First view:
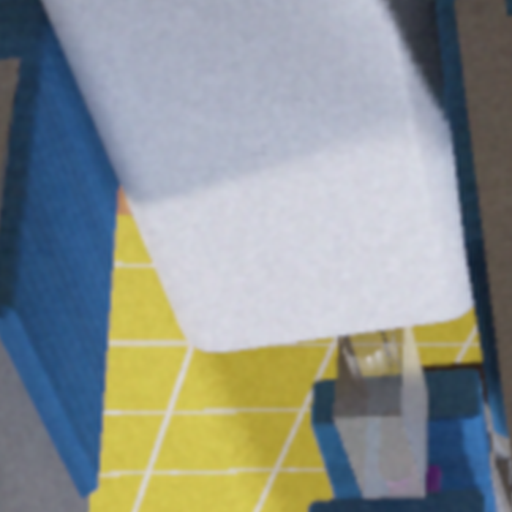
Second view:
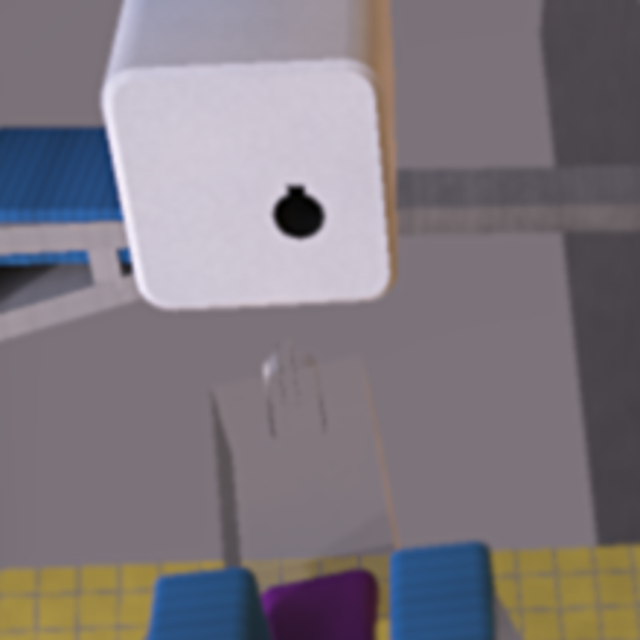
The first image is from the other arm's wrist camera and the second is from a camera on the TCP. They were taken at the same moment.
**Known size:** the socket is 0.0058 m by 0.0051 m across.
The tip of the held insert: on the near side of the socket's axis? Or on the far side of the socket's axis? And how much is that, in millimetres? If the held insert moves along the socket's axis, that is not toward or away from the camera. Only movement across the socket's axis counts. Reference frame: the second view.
1.9 mm to the near side
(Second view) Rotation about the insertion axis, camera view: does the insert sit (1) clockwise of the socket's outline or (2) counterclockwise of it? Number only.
2
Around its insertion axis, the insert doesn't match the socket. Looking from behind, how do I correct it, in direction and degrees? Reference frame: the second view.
Clockwise by 7°
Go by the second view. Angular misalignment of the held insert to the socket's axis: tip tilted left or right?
Left
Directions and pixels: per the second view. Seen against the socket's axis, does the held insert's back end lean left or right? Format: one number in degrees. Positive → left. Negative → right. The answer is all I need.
-6
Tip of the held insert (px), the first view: (363, 338)
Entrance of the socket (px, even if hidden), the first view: (297, 177)
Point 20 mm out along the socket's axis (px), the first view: (331, 294)
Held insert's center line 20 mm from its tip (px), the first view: (386, 411)
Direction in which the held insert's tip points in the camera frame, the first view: [-0.07, -0.58, -0.81]
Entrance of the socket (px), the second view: (298, 215)
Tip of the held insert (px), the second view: (290, 370)
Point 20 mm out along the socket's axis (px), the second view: (292, 326)
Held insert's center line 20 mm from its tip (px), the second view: (309, 512)
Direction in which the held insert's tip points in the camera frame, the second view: [-0.17, -0.68, 0.71]
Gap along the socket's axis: 29.8 mm
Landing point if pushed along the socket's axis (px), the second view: (300, 198)
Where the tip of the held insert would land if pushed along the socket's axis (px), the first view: (318, 171)
